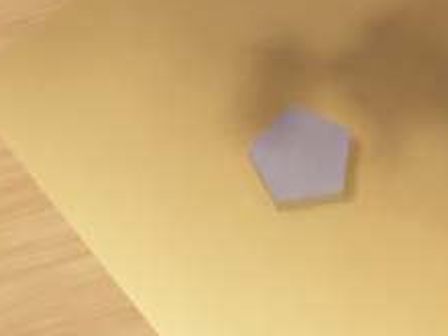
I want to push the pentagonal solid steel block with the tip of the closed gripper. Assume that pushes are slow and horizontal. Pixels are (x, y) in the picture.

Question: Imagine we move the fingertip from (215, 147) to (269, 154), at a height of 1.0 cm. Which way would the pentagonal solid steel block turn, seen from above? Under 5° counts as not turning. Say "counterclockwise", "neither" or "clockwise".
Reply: neither
